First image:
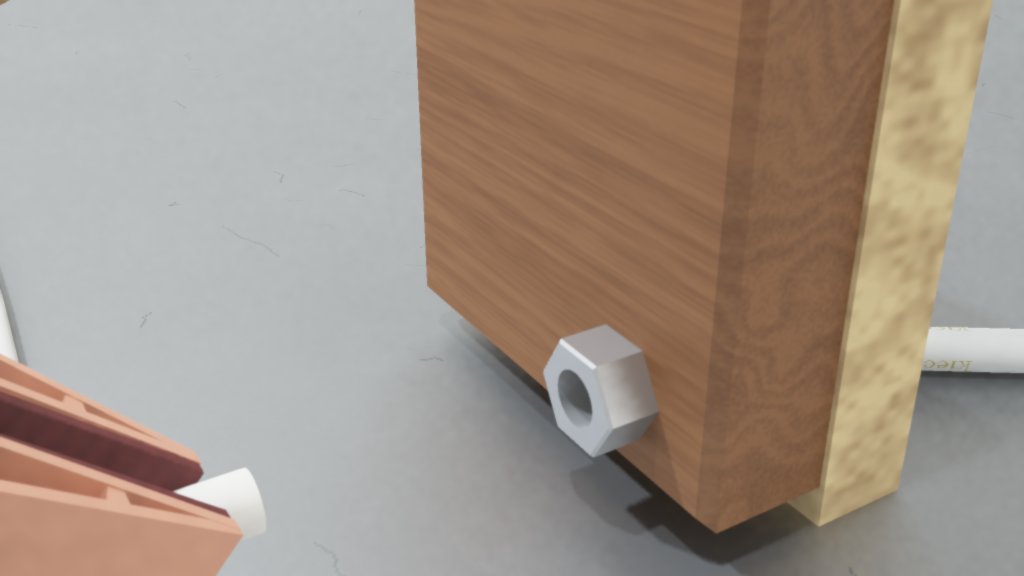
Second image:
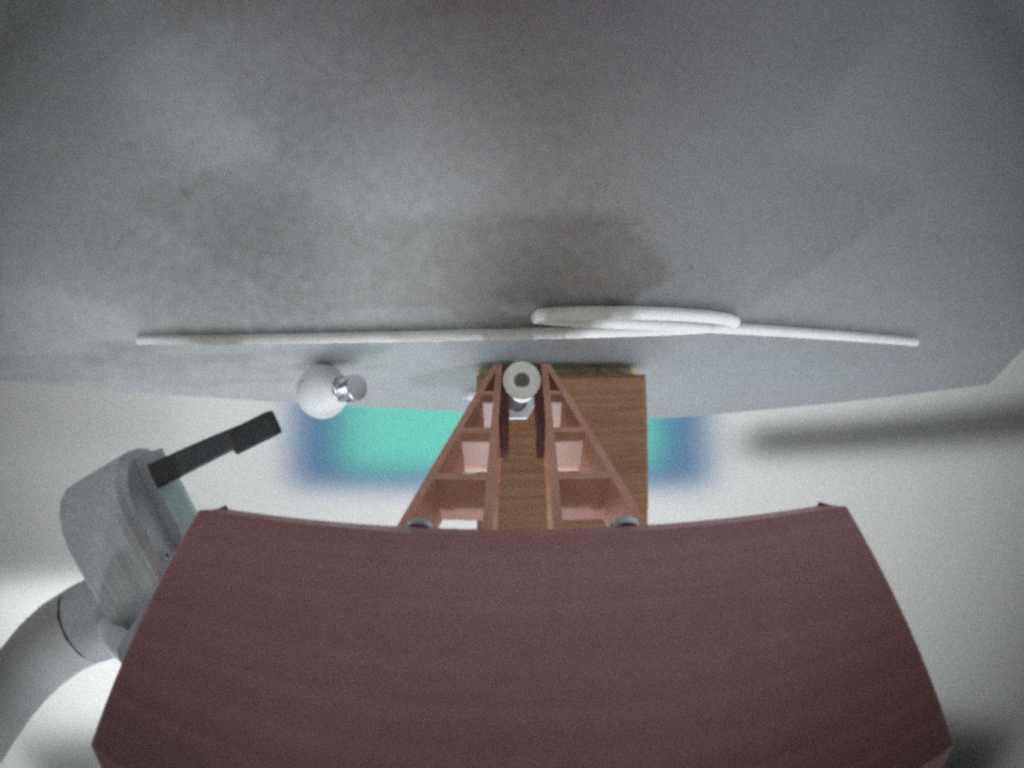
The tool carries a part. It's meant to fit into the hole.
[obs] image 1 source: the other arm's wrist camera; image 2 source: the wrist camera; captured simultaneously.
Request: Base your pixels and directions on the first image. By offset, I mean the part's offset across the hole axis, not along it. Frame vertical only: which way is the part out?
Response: Toward the top

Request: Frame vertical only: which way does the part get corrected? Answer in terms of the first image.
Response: Toward the bottom

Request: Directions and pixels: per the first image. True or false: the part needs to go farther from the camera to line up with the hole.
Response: False

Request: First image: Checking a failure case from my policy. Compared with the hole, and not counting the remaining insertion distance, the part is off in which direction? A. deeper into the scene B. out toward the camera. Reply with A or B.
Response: A

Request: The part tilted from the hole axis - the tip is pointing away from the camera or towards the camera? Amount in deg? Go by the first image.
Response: 0 degrees

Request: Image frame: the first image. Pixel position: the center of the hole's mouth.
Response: [574, 399]

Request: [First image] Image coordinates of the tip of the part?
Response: [253, 500]

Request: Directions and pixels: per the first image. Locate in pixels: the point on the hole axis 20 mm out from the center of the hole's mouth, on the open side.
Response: [438, 446]

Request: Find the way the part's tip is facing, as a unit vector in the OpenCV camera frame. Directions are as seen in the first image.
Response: [0.86, -0.24, 0.45]

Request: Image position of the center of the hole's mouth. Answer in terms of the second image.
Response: [517, 402]

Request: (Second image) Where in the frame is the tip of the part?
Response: [521, 390]

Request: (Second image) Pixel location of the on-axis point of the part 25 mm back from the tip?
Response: [521, 380]

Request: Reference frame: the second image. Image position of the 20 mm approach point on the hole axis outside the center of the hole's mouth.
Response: [516, 397]

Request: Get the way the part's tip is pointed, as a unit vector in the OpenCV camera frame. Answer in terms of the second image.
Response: [0.02, 0.13, 0.99]

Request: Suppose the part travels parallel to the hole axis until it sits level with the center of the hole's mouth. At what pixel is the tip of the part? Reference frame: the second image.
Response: [522, 402]

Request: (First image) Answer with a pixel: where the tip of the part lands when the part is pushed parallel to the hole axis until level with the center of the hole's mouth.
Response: [566, 392]
